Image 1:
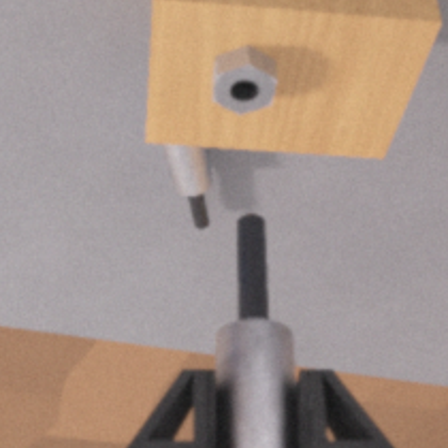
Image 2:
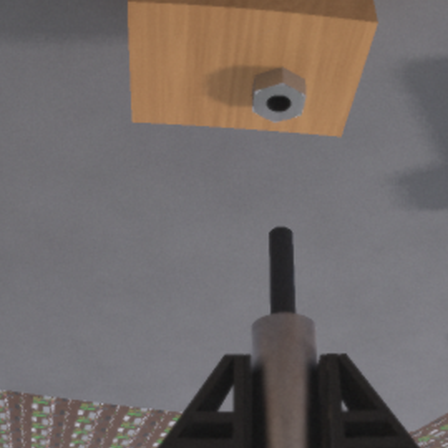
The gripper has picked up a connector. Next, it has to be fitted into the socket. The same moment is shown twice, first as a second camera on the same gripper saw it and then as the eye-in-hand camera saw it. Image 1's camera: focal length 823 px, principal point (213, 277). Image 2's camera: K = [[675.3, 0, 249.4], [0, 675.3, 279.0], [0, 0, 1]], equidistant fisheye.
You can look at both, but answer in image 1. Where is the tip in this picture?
(250, 219)
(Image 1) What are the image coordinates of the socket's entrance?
(244, 90)
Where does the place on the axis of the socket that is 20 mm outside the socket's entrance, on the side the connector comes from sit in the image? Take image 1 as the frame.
(247, 191)
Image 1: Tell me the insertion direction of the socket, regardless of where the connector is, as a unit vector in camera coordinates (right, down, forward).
[0.00, -0.85, 0.53]
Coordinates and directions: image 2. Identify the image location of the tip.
(280, 230)
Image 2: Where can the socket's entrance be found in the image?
(278, 103)
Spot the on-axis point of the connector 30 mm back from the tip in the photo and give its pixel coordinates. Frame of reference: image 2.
(285, 401)
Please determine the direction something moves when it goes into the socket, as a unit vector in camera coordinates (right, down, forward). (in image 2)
[0.00, -0.88, 0.48]
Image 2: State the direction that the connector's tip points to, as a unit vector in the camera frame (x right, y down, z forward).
[0.00, -0.86, 0.51]
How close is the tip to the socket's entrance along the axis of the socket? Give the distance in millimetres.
27 mm
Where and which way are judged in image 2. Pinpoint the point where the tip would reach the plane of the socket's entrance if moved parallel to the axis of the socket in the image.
(277, 112)
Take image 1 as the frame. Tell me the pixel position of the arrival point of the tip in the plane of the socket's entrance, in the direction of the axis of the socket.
(245, 78)
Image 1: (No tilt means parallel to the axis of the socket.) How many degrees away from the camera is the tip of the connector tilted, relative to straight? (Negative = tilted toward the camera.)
-2°
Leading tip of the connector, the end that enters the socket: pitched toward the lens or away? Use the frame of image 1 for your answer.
Toward the lens
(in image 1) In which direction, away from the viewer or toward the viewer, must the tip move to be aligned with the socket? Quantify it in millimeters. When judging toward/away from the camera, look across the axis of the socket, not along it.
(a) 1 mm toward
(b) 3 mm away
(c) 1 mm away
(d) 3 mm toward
b
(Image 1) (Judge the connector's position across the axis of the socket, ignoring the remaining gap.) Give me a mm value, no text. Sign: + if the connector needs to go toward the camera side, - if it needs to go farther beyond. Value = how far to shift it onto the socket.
-3
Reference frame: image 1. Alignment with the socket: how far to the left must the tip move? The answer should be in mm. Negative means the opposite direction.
0
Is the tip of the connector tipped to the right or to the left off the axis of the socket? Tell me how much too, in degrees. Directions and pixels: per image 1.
0°
